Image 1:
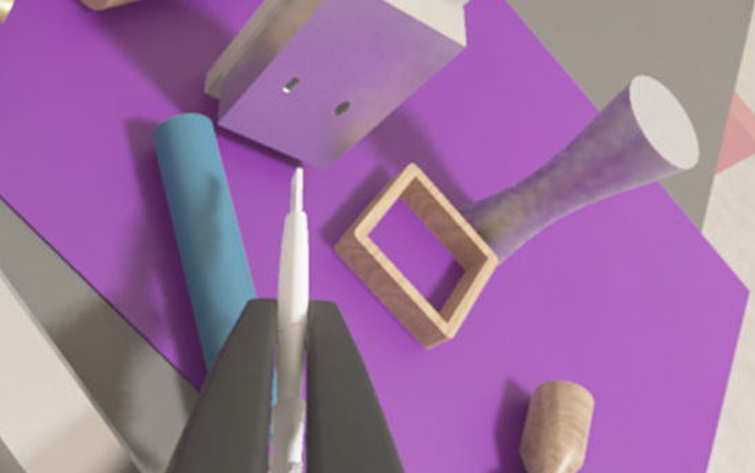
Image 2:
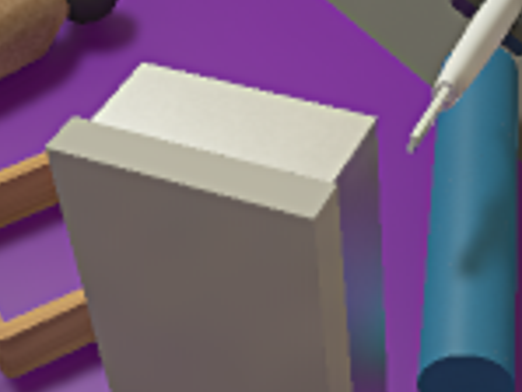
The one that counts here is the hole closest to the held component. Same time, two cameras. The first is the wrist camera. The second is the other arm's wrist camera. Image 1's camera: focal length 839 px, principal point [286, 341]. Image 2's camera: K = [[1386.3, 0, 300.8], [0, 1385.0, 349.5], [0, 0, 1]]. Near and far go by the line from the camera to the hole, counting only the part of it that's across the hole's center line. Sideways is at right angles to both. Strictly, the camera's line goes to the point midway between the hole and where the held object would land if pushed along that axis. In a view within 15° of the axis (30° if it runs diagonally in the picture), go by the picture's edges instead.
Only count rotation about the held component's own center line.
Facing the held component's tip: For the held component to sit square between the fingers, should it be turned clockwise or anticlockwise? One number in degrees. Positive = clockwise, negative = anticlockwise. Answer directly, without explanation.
16
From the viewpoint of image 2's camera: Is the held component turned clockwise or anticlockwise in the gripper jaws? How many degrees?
Anticlockwise, 16 deg
